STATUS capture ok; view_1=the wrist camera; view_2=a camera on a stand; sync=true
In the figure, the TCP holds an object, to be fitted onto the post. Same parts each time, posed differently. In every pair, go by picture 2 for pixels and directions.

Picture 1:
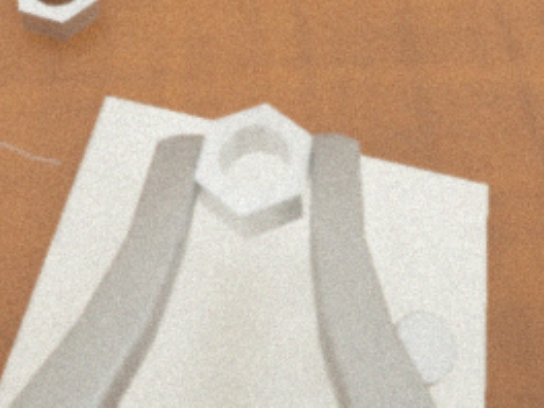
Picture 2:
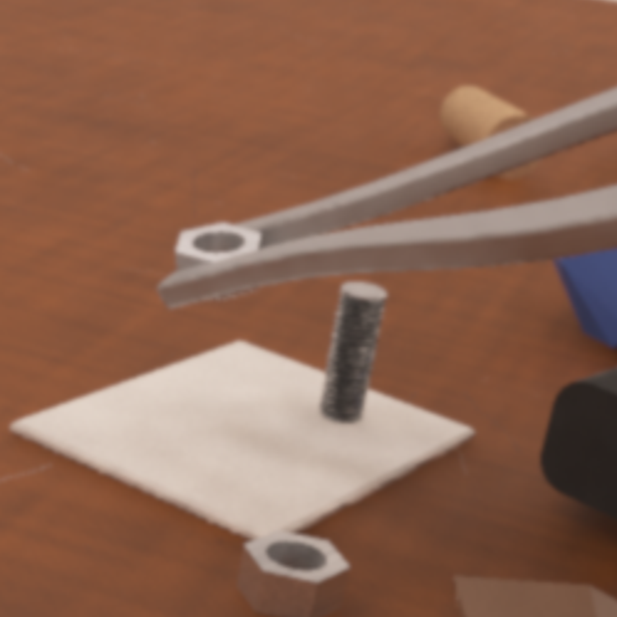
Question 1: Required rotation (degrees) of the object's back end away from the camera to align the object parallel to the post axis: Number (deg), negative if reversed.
8
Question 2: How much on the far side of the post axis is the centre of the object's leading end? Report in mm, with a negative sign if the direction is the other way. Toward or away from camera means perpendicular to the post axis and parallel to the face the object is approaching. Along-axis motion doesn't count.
-13.4
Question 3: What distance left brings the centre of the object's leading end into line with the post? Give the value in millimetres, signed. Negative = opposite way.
-23.6
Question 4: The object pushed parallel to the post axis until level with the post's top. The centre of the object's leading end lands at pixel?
(218,290)

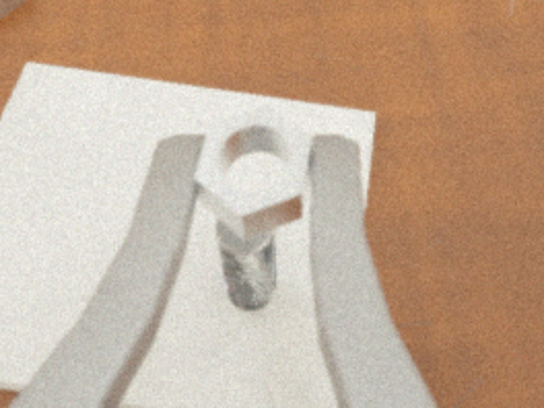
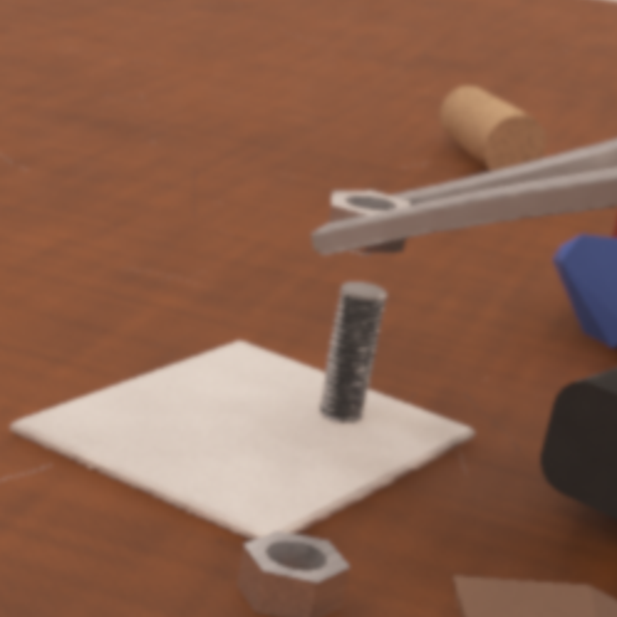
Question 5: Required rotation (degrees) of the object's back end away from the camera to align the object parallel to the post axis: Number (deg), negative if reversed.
1
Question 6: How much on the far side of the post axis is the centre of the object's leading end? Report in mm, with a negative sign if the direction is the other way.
2.3
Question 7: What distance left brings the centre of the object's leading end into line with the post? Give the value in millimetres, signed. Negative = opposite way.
-1.4
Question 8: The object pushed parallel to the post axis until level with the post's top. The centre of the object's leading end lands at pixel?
(357,284)

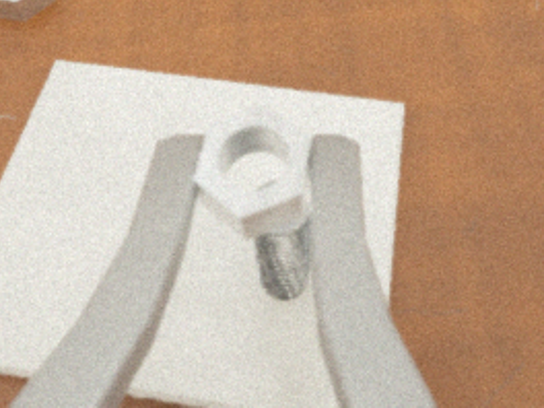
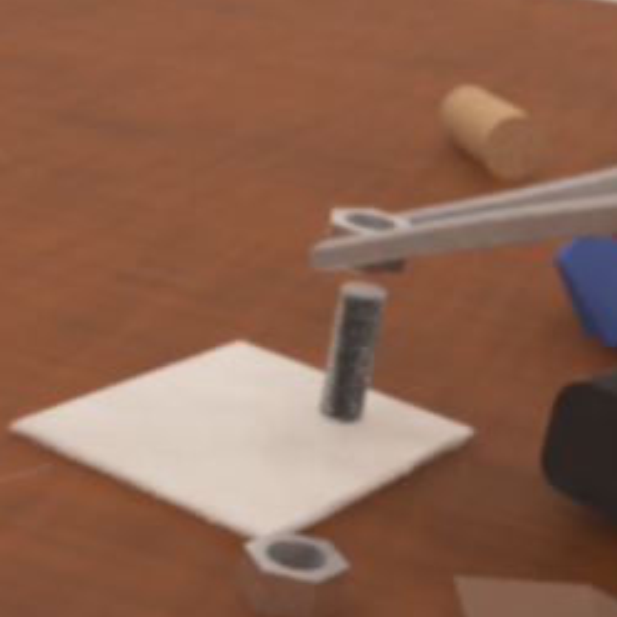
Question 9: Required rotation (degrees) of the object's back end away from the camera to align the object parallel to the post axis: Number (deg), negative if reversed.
1
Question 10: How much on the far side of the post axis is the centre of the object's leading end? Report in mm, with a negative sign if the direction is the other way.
-2.2
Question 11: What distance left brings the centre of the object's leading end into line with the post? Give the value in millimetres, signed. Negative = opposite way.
-1.1
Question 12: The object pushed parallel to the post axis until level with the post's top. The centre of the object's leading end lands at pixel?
(357,292)

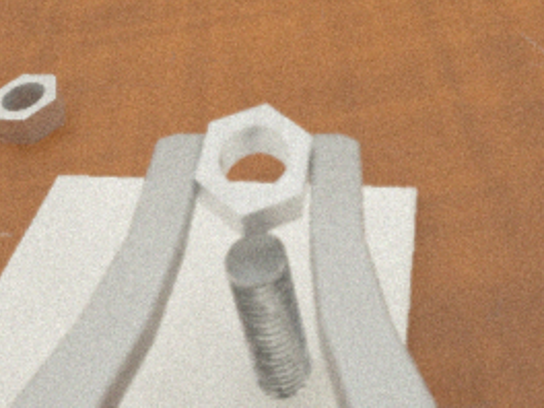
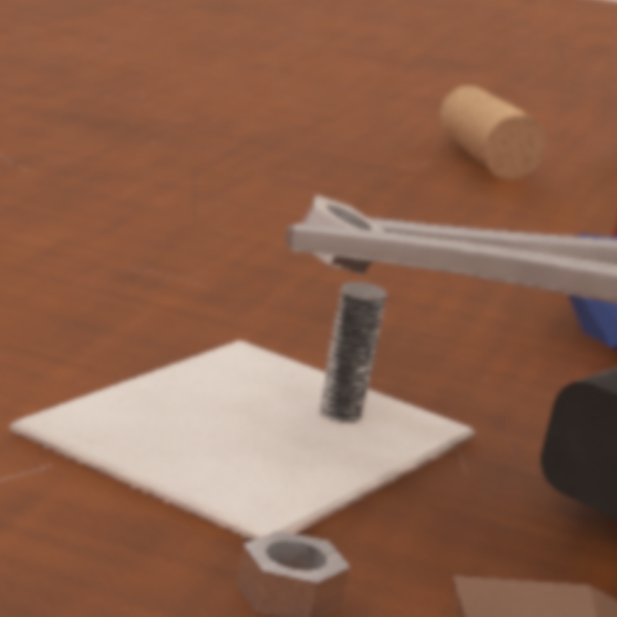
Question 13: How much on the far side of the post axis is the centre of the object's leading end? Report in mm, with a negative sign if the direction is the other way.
2.9
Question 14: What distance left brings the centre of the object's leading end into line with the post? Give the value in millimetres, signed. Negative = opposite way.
-6.7
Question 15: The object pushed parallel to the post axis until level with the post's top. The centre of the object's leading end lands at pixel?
(326,277)
